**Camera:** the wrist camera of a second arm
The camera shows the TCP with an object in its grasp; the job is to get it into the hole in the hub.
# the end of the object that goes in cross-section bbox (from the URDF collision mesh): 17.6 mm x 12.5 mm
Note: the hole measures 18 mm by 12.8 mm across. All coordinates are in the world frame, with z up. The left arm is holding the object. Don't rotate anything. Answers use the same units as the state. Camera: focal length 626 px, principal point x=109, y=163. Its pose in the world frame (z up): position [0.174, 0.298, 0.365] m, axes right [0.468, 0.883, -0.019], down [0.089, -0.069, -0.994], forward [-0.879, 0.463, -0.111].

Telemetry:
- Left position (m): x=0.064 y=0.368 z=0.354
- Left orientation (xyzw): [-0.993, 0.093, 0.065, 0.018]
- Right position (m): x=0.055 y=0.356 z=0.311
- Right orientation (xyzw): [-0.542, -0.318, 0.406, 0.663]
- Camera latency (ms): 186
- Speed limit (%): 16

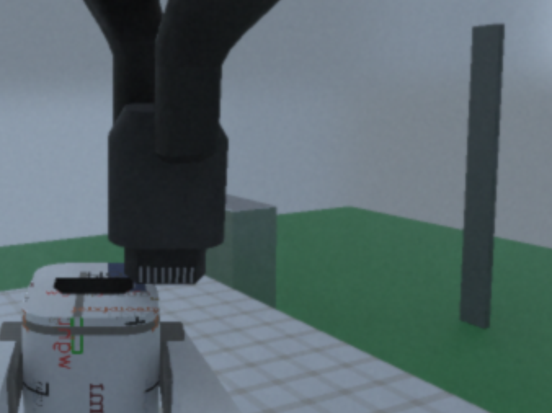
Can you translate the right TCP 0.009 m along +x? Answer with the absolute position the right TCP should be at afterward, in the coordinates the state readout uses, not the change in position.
x=0.064 y=0.356 z=0.311
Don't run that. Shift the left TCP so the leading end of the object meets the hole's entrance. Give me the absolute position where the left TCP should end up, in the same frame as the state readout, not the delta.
x=0.056 y=0.355 z=0.351
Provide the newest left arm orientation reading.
[-0.993, 0.093, 0.065, 0.018]
